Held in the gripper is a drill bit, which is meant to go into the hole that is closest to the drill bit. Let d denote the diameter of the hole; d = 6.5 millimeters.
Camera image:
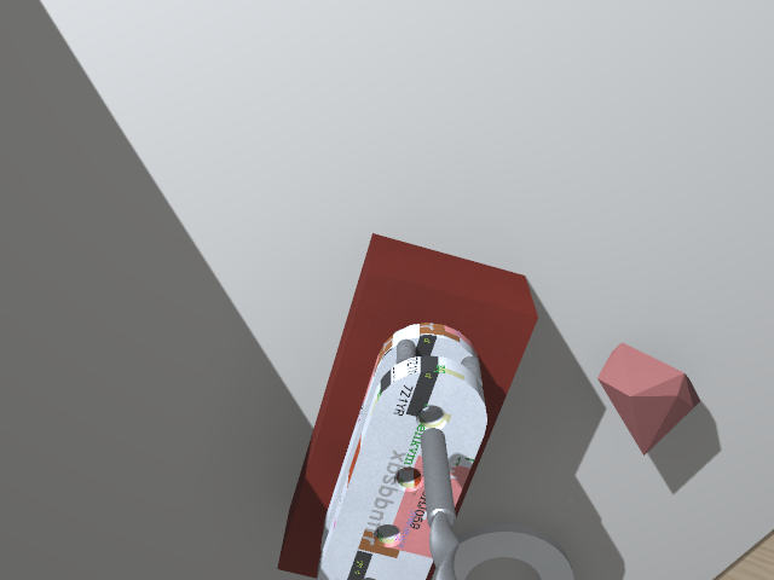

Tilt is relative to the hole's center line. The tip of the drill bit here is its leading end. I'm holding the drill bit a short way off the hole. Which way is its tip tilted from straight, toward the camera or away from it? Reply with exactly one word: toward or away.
away
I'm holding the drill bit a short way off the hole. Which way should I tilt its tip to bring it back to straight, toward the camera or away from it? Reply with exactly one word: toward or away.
toward
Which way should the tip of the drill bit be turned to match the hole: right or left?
Right
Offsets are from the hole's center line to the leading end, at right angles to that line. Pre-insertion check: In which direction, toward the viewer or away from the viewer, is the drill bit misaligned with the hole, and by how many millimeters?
Away from the viewer, 1.1 mm
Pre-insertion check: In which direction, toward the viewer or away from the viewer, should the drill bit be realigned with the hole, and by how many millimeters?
Toward the viewer, 1.1 mm
